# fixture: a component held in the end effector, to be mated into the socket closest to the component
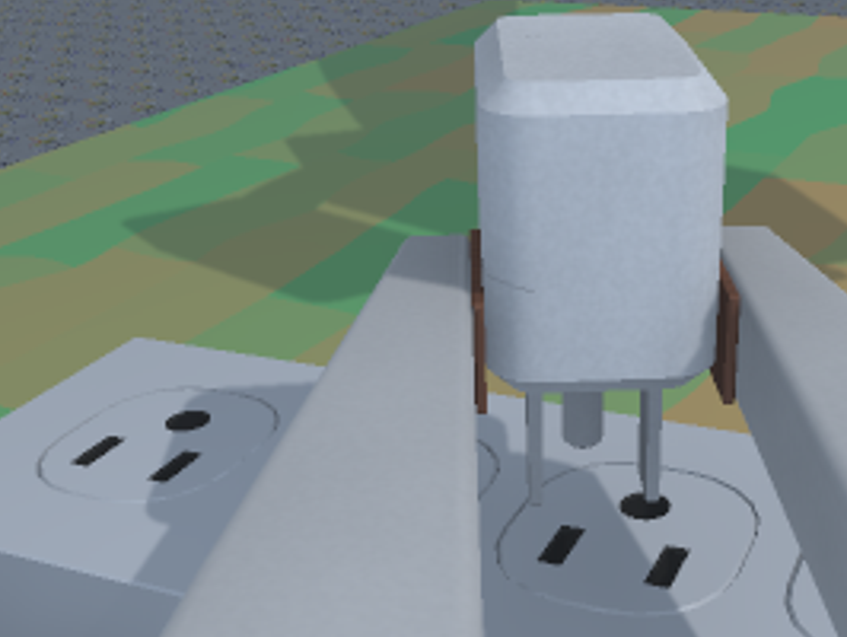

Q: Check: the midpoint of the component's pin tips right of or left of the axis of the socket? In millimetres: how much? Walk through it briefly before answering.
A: Lower end at (587, 466), socket at (628, 531)
Gap along the axis ≈ 7.8 mm
Pushed straight in, it lands at (589, 524)
Its miss has a component of 39.1 px left
Scale that way ≈ 8.56 px/mm
Offset = 39.1 / 8.56 = 4.6 mm
So: 4.6 mm left
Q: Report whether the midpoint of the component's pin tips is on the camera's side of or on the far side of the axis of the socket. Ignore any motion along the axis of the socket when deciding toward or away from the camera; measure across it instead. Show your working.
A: Lower end at (587, 466), socket at (628, 531)
Gap along the axis ≈ 7.8 mm
Pushed straight in, it lands at (589, 524)
Its miss has a component of 8.0 px away from the camera
Scale that way ≈ 4.75 px/mm
Offset = 8.0 / 4.75 = 1.7 mm
So: Far side
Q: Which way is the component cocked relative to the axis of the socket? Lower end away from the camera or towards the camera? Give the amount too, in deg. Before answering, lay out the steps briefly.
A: If it were straight, the component would be seen about 60° from end-on
It's seen about 59° from end-on
Its upper end leans 60 - 59 = 1° towards the camera, so its lower end points away from the camera
So: 1 deg away
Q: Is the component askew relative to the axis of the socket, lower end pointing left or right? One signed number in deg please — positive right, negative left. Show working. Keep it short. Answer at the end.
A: Lower end at (587, 466)
30 mm back along its center line: (589, 222)
If it were straight, that would be at (579, 220)
The difference has a component of 9.7 px right
At about 9.4 px/mm, that's 9.7 / 9.4 = 1.0 mm
Its upper end leans asin(1.0 / 30) = 2° that way, so its lower end points left
So: -2
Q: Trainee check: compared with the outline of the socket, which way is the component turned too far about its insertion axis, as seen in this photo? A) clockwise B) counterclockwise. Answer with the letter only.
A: B
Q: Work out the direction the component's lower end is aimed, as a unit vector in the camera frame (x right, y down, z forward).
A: [0.01, 0.92, 0.39]
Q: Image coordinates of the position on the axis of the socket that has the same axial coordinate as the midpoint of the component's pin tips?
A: (627, 473)
